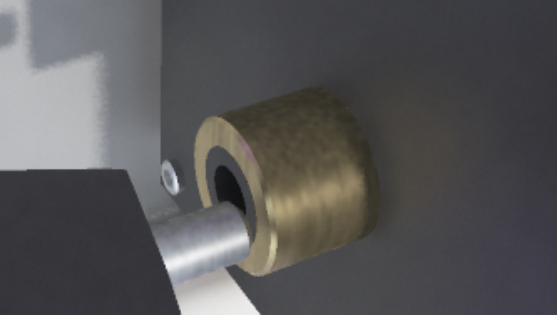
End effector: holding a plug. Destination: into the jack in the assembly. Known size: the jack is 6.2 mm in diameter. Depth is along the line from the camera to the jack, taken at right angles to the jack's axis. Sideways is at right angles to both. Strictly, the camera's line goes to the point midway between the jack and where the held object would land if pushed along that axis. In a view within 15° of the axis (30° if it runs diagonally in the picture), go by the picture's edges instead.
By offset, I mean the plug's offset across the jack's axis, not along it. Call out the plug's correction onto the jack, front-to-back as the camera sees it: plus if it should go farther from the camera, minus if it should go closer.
+4 mm
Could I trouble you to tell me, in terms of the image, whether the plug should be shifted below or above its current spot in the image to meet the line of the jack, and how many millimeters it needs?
Above, 3 mm
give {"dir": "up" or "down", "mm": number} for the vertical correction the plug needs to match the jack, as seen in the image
{"dir": "up", "mm": 3}
